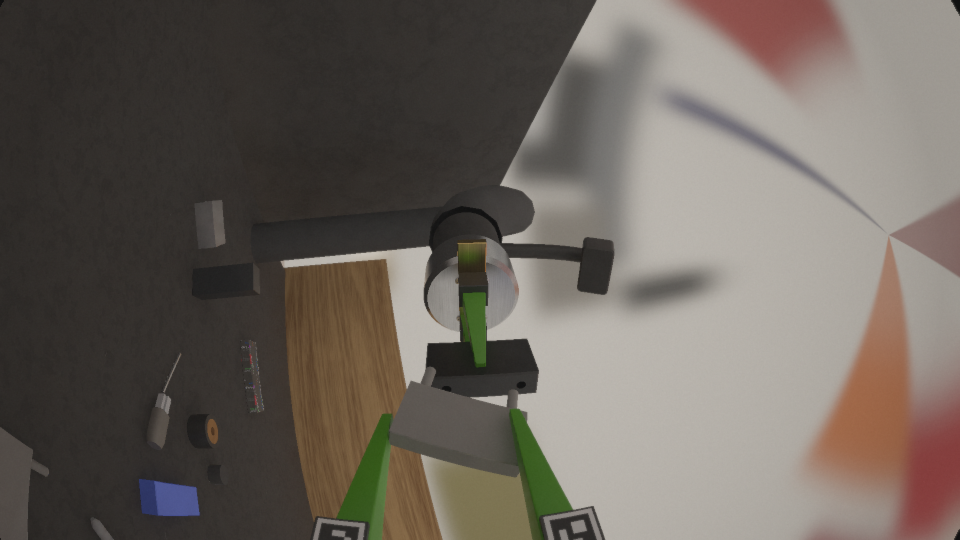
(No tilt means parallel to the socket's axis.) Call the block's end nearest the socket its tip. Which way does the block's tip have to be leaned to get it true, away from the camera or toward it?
Away

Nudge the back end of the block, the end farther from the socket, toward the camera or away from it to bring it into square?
Toward the camera

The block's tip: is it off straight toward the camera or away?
Toward, by 2°.

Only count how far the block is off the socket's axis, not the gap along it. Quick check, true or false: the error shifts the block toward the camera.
True

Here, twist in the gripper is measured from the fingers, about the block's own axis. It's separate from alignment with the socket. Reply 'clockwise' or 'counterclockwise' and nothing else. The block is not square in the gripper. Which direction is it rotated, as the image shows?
clockwise

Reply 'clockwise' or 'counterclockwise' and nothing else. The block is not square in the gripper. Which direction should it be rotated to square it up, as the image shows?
counterclockwise

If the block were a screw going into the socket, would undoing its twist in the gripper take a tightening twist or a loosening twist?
It would take a loosening twist of 13 degrees.

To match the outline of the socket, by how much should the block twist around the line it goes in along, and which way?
Anticlockwise, 14°.

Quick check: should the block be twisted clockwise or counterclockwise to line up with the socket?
counterclockwise

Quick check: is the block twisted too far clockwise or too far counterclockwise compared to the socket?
clockwise

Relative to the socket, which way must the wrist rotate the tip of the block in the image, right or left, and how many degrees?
Left, 13 degrees

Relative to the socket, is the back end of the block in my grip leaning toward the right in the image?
No

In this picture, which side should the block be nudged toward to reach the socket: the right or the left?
It should be nudged toward the right.
